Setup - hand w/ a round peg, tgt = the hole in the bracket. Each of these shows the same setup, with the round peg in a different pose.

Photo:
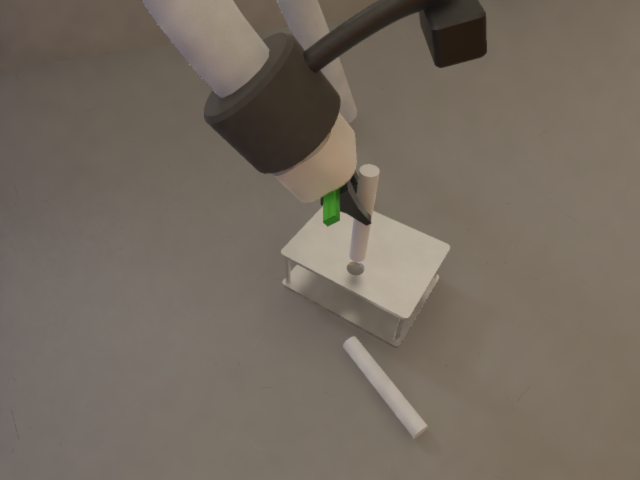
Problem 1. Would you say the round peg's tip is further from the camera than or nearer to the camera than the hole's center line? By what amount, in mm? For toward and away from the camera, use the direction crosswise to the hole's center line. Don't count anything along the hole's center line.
0.0 mm

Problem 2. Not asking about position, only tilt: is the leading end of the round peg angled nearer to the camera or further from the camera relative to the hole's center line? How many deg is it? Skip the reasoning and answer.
0.0 deg

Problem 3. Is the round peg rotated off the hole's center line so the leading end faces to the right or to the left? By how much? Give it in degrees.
0.0 deg

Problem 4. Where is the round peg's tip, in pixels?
(357, 255)

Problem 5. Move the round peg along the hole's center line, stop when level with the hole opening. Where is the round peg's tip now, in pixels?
(355, 268)

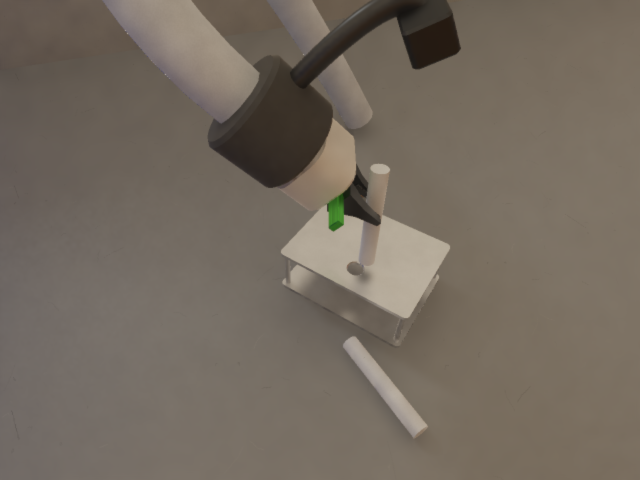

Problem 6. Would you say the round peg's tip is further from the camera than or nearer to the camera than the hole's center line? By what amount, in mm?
1.9 mm further

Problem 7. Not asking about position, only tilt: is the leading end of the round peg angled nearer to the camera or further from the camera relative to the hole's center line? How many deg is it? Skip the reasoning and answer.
6.4 deg nearer

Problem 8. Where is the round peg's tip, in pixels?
(366, 260)

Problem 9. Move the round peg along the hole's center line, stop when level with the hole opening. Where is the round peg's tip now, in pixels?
(365, 268)

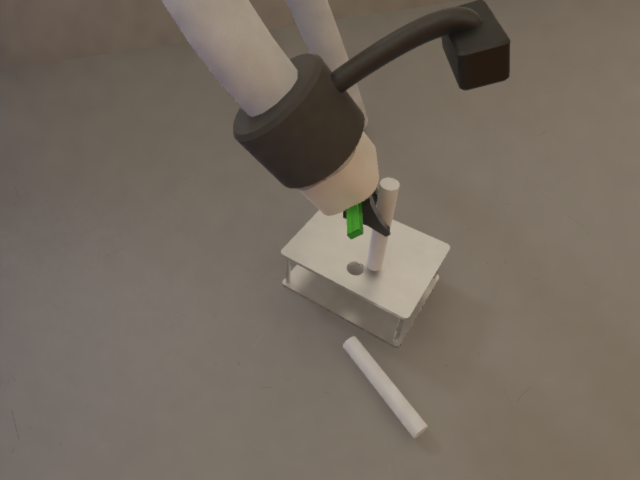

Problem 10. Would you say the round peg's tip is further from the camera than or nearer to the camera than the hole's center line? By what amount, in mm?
4.2 mm further

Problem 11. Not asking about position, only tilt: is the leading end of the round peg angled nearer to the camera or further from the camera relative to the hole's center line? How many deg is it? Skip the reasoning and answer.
0.0 deg

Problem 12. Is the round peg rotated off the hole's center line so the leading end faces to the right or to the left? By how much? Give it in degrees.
0.0 deg

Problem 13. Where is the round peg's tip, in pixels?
(374, 264)

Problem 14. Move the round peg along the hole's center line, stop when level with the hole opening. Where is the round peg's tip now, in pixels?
(373, 267)

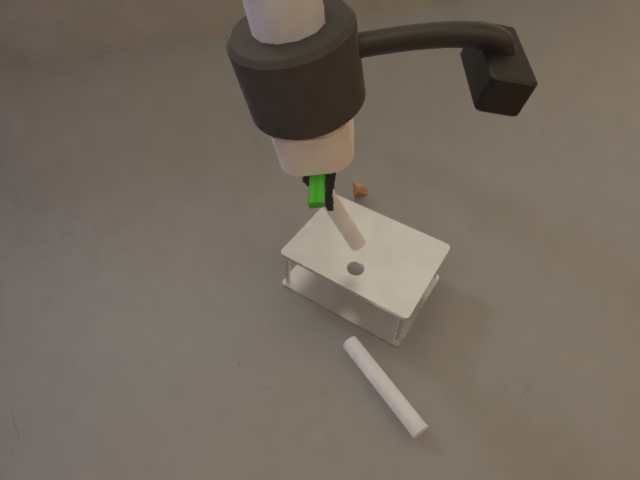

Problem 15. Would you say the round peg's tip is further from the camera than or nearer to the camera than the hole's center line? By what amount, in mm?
3.1 mm further

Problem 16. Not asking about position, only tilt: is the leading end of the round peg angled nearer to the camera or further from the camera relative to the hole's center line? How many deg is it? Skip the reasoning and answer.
3.5 deg nearer

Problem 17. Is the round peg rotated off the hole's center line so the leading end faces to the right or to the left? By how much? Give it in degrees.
32.1 deg right

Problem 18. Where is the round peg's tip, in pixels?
(358, 244)

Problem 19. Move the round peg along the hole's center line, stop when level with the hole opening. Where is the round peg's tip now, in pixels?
(355, 265)

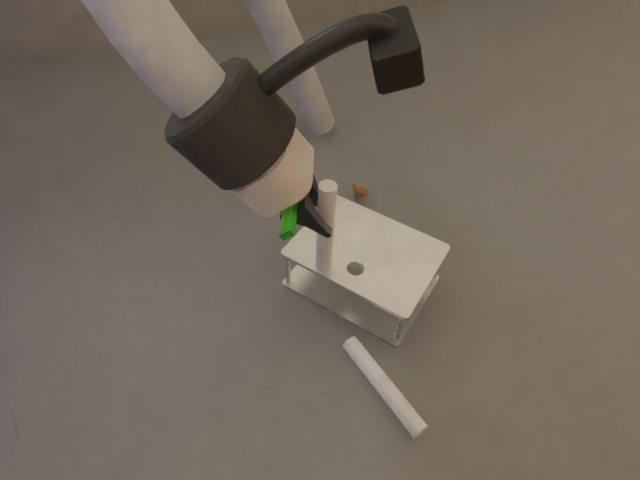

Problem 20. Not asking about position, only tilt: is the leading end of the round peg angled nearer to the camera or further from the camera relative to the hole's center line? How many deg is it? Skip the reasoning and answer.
0.0 deg

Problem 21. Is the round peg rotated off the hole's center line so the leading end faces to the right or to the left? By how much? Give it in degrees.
0.0 deg

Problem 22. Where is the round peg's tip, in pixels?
(323, 265)

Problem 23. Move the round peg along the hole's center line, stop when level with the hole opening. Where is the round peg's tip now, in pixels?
(323, 265)

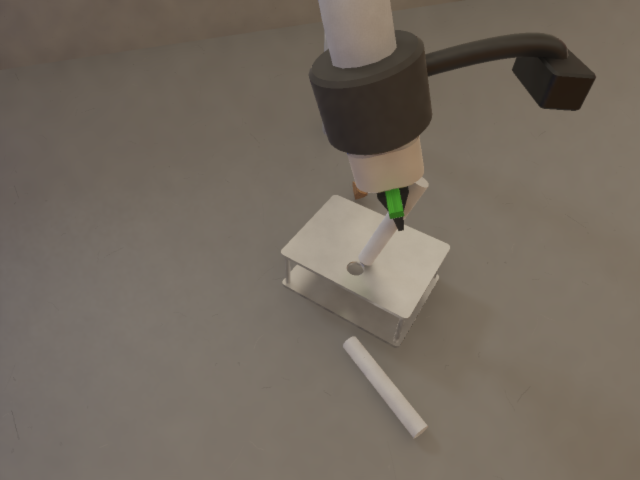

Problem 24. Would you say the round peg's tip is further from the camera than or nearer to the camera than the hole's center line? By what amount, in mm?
8.3 mm further

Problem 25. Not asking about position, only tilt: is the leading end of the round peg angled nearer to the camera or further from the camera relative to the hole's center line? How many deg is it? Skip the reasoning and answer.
7.6 deg nearer

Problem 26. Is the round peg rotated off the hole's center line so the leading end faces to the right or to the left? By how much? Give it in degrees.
19.8 deg left

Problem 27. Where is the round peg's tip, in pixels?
(365, 259)

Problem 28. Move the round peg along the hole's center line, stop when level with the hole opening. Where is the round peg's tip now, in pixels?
(364, 262)

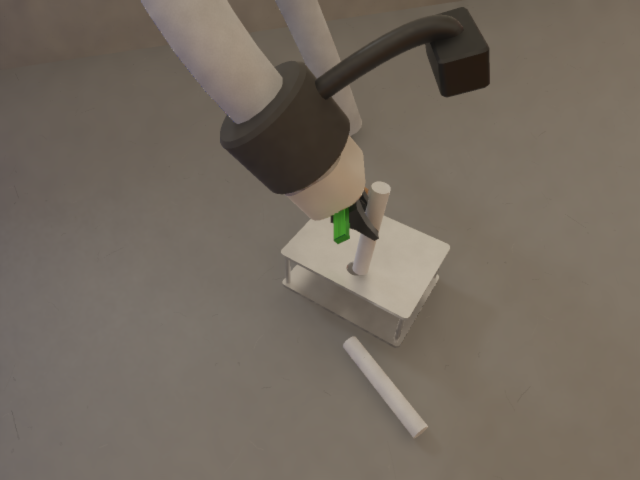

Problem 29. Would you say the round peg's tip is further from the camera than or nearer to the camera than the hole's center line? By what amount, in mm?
0.6 mm nearer

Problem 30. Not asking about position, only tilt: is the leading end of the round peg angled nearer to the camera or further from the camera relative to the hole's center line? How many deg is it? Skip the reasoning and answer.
2.2 deg nearer

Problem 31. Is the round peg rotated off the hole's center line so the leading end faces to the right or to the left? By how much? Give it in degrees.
3.6 deg left

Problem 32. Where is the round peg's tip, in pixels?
(360, 268)

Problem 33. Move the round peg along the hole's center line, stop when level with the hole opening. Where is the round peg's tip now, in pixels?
(360, 269)

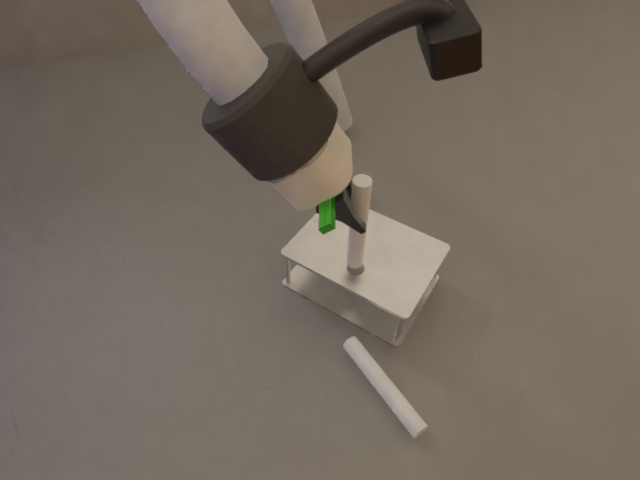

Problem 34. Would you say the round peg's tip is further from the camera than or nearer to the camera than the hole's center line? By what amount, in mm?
1.9 mm nearer

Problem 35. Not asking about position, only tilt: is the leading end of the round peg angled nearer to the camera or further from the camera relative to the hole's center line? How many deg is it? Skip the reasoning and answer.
1.3 deg further

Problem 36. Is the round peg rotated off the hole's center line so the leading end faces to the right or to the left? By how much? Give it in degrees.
1.5 deg right

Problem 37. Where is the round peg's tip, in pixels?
(354, 261)

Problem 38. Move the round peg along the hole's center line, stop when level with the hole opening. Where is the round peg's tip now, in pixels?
(353, 269)
